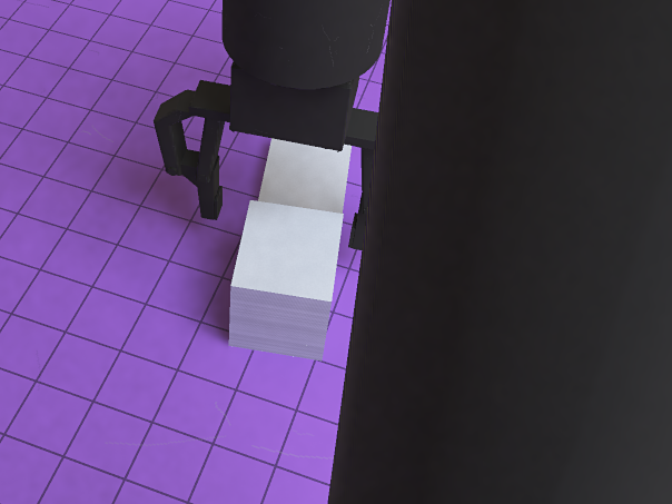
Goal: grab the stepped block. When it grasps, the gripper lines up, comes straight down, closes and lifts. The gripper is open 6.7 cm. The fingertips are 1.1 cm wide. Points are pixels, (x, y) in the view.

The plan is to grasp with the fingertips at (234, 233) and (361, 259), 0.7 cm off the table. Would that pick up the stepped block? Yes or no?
Yes
